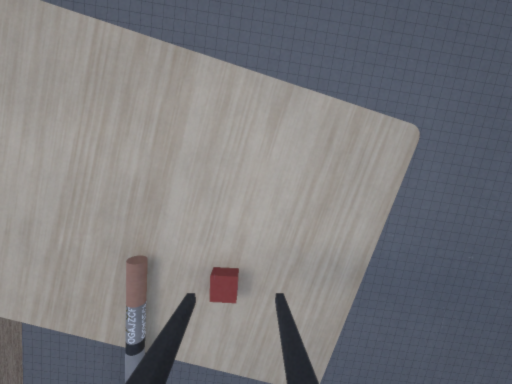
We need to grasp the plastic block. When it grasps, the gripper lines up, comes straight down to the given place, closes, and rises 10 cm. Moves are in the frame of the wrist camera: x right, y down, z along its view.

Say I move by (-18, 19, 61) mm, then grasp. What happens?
It's held firmly, and lifts cleanly.

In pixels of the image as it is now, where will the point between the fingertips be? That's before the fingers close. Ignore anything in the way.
(222, 284)

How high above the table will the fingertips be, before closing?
7 mm

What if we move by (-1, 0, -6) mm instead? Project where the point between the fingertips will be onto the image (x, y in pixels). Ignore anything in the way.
(233, 303)

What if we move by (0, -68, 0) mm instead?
(235, 186)

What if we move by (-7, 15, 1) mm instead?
(223, 320)

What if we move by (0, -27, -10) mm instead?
(233, 259)
